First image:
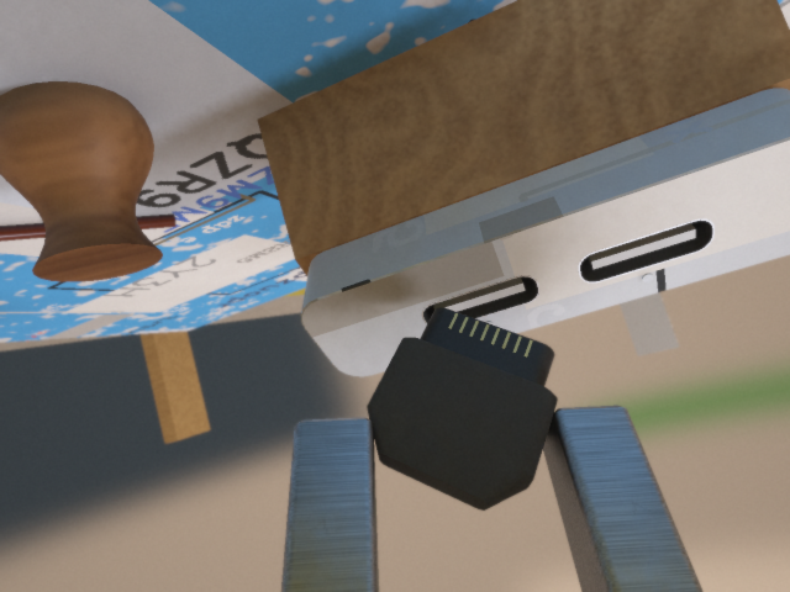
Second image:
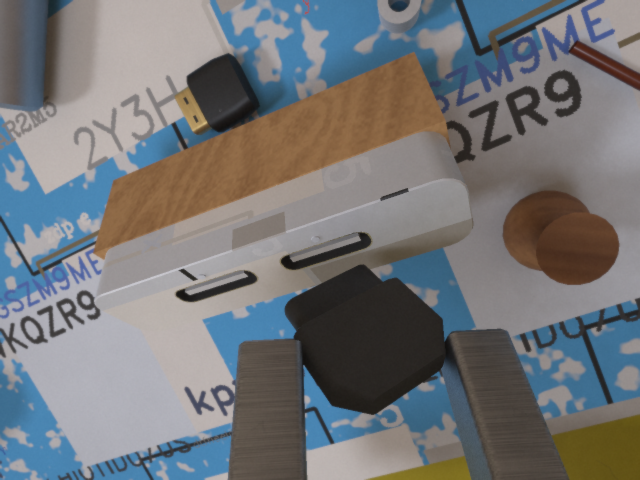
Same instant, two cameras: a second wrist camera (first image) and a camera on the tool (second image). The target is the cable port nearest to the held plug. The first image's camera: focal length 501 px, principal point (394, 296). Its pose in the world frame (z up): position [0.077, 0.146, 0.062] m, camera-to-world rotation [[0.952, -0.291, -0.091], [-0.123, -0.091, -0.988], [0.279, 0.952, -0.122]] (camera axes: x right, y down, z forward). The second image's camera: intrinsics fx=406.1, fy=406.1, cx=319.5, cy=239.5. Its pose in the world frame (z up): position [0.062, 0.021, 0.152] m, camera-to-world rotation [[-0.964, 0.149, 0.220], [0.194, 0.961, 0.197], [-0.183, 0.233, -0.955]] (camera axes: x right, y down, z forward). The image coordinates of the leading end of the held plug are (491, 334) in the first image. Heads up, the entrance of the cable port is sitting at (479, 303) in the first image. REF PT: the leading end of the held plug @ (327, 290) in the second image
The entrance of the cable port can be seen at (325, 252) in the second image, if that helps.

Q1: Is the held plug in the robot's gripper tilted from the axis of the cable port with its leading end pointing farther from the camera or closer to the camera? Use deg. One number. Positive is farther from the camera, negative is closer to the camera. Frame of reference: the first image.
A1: -6
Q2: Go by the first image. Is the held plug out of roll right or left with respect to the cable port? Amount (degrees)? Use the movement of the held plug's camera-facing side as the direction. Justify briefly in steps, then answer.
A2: Across its leading end, its midline runs from (433, 313) to (553, 357)
Matched to the cable port, that would run from (437, 327) to (554, 342)
So it's rolled about 24° right
=> right, 24 degrees
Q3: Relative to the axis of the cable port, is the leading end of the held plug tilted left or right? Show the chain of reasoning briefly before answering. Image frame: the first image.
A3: Leading end at (491, 334)
20 mm back along its center line: (452, 430)
If it were straight, that would be at (512, 428)
The difference has a component of 60.9 px left
At about 6.31 px/mm, that's 60.9 / 6.31 = 9.7 mm
Its rear end leans asin(9.7 / 20) = 29° that way, so its leading end points right
=> right
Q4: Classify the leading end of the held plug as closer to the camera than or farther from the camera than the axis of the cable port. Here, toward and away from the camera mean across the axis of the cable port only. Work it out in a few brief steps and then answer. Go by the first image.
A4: The first image: leading end at (491, 334), cable port at (479, 303)
The second image: leading end at (327, 290), cable port at (325, 252)
Let g be the gap along the axis, d the offset away from the first image's camera, and s the offset to the right in the first image
s ≈ 1.0 mm
In the first image it looks 6.1 mm out along the axis: 0.69 g + 0.72 d - 0.01 s = 6.1
In the second image it looks 9.0 mm out along the axis: 0.82 g - 0.56 d + 0.1 s = 9.0
Solving: g = 10.1 mm, d = -1.2 mm
=> closer
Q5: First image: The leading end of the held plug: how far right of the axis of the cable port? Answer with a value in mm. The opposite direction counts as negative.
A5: 1.0
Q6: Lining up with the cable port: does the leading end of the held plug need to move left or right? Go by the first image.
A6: left
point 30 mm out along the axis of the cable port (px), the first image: (507, 433)
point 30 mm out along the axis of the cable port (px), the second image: (341, 371)
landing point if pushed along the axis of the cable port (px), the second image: (322, 255)
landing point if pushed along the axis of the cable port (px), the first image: (483, 298)
